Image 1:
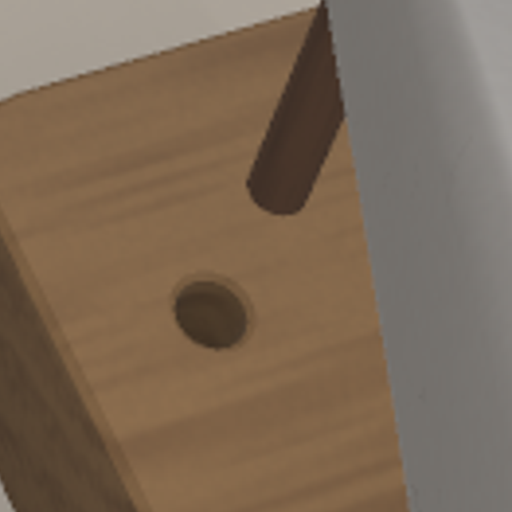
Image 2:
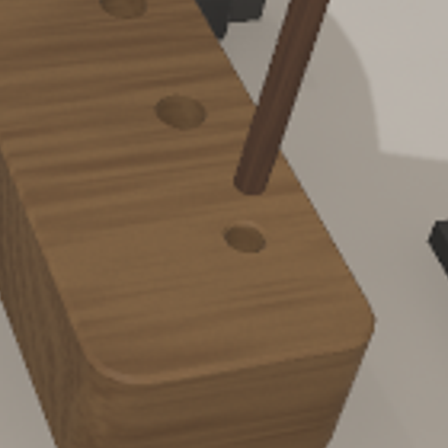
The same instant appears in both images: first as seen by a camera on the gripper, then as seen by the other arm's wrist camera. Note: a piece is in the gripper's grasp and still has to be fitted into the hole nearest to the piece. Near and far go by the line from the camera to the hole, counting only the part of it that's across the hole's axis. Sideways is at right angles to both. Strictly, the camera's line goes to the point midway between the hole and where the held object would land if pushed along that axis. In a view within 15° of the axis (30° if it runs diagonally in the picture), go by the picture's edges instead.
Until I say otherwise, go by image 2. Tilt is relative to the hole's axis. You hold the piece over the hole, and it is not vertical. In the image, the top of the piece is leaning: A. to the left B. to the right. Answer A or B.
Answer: B

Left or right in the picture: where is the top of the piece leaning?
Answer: Right

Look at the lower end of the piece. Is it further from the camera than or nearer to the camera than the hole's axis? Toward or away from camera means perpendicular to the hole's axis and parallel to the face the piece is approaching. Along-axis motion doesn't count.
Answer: Nearer

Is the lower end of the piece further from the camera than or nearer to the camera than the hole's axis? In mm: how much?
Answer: 4 mm nearer

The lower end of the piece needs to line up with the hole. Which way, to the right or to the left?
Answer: Right

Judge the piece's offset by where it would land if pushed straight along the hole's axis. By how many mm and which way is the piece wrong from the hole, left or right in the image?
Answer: 1 mm left

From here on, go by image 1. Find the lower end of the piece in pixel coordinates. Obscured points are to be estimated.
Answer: [275, 192]

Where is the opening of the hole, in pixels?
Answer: [212, 311]

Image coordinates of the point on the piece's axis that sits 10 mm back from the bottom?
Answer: [308, 116]

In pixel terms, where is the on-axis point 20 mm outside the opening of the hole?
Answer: [283, 175]

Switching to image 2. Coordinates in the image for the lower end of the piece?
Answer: [249, 186]

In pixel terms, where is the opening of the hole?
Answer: [246, 236]

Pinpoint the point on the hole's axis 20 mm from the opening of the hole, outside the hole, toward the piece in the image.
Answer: [278, 122]

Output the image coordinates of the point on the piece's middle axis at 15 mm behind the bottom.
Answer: [278, 97]

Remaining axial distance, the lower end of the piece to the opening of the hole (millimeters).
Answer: 12 mm

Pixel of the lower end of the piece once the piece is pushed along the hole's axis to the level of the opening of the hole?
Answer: [230, 251]

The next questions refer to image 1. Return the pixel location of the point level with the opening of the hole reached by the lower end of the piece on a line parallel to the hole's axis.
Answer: [234, 271]
